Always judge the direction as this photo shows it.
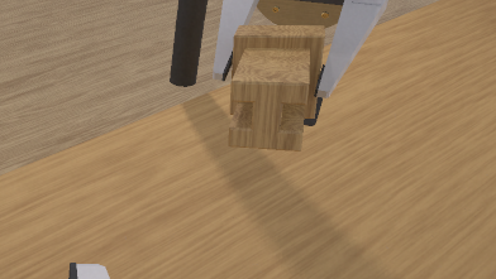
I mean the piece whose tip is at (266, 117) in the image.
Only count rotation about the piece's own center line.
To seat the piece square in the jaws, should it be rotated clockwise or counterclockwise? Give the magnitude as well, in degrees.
7° clockwise
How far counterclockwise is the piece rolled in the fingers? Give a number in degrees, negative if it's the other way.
7
